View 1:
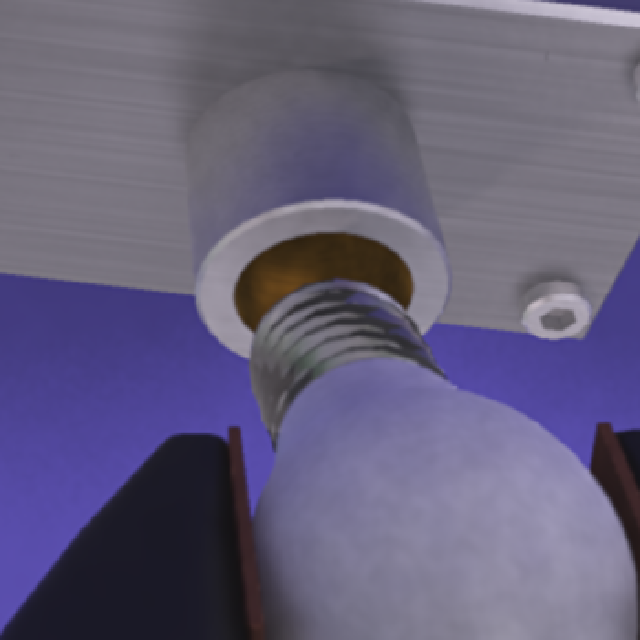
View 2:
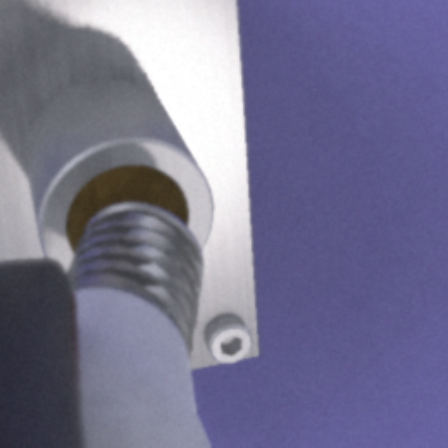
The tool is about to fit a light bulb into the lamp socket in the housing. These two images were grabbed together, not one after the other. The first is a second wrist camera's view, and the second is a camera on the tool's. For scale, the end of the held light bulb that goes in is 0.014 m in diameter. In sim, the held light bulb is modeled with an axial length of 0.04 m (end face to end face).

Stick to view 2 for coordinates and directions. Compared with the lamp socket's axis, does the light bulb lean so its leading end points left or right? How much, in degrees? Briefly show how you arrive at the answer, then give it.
Leading end at (142, 253)
20 mm back along its center line: (99, 404)
If it were straight, that would be at (196, 398)
The difference has a component of 93.9 px left
At about 11.69 px/mm, that's 93.9 / 11.69 = 8.0 mm
Its back end leans asin(8.0 / 20) = 24° that way, so its leading end points right
=> 24° right
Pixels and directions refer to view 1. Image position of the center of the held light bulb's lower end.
(333, 356)
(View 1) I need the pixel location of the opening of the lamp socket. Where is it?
(323, 294)
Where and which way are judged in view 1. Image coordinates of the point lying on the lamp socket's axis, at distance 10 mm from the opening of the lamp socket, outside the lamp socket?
(340, 393)
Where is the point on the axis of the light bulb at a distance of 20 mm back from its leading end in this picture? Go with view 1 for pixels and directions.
(398, 498)
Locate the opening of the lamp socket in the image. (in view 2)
(128, 221)
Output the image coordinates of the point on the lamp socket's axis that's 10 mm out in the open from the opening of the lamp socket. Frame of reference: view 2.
(148, 277)
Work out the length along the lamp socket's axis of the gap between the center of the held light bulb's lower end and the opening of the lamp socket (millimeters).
6.2
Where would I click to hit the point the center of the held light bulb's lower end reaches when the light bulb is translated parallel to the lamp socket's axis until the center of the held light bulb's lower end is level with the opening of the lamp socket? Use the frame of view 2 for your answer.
(130, 221)
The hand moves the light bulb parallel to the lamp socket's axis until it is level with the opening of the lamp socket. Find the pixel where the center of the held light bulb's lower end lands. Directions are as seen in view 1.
(322, 296)
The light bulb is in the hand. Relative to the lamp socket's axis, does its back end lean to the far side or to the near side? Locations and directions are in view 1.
Near side
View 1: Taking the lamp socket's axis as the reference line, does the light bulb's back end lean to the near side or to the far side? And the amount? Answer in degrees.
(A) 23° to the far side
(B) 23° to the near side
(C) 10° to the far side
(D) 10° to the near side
B
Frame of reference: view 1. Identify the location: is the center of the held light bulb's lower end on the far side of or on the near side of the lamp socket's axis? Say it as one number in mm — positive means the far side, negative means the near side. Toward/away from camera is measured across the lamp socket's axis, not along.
0.2
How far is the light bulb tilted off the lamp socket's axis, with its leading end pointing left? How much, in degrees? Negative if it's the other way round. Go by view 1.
8
